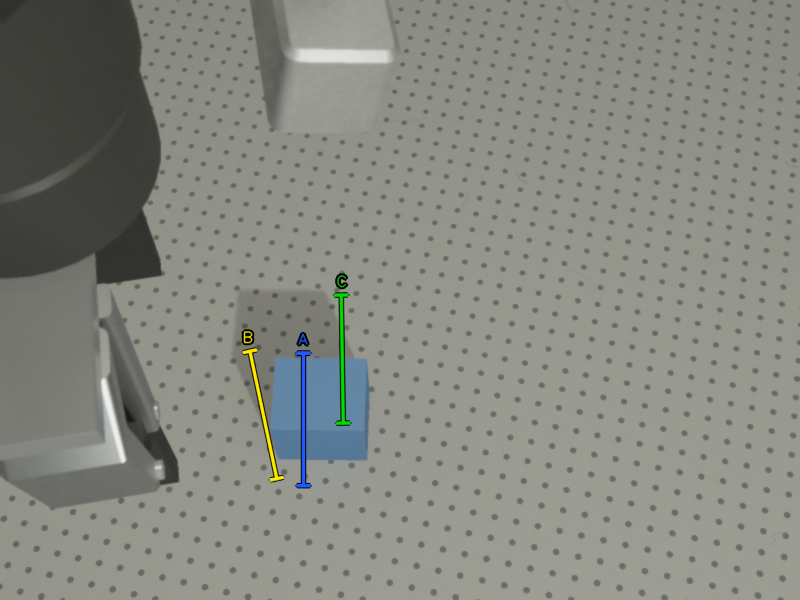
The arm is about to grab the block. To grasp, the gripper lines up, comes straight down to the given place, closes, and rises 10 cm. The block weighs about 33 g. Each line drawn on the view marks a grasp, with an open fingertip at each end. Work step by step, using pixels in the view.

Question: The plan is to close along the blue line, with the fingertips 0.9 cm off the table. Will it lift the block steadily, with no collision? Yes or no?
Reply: Open fingertips: (303, 353) and (303, 485)
Way in: clear.
The fingers overlap it by 2.2 cm from their tips.
Width at the pads: 3.1 cm
Once gripped, the pads press on it head-on.
Weight: about 33 g
Center of mass: (322, 409), 1.1 cm horizontally from the middle of where it's gripped
The pads can hold that.
Answer: Yes
